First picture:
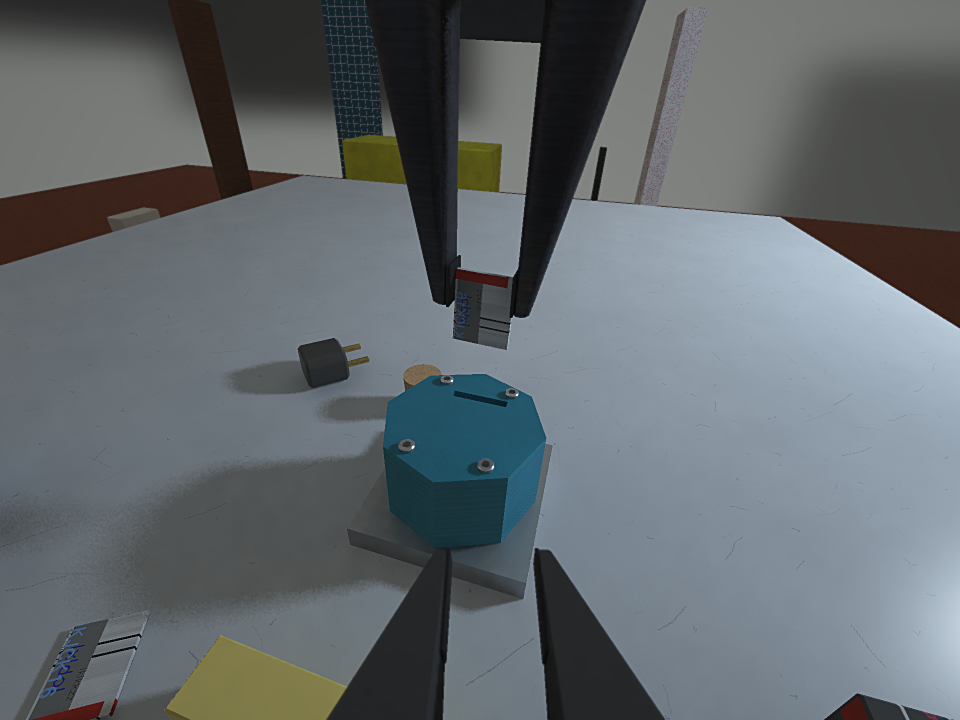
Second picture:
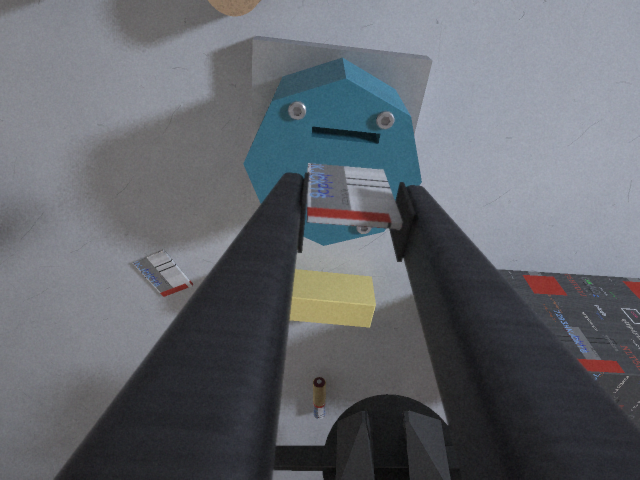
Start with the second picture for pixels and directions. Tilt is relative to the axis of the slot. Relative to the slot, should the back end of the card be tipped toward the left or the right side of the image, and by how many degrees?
Toward the left side, 2.0 degrees
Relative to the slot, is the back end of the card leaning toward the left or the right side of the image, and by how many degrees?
Toward the right side, 2.0 degrees
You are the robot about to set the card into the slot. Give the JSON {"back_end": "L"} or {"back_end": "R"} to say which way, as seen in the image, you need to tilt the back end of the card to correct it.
{"back_end": "L"}
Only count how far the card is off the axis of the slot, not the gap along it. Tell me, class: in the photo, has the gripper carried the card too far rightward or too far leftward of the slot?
It has carried it too far leftward.
